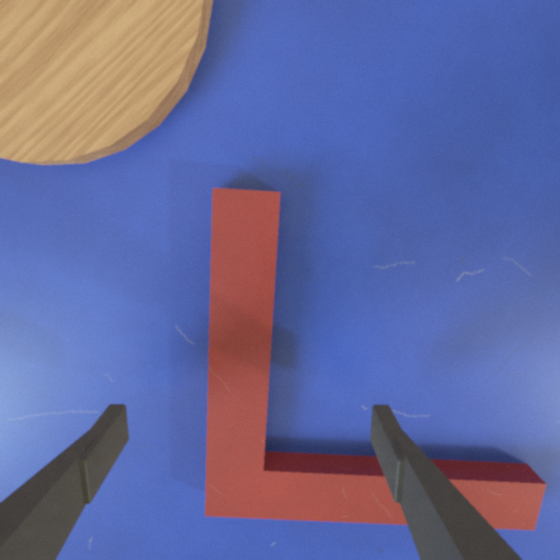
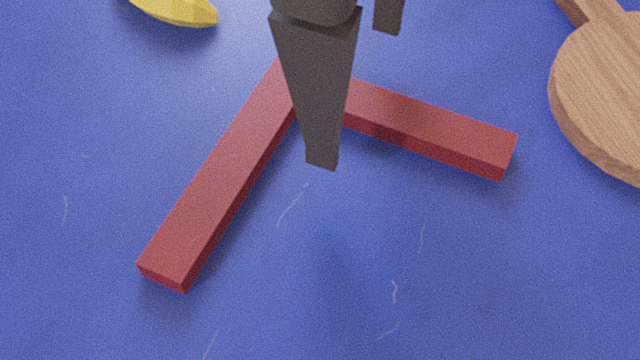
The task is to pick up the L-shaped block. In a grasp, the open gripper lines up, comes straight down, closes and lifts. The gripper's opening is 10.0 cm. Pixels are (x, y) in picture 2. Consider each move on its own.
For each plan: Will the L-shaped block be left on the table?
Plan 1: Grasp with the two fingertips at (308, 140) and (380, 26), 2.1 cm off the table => Yes
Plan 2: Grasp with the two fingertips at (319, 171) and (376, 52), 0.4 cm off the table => No
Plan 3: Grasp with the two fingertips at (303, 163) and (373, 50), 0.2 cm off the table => No
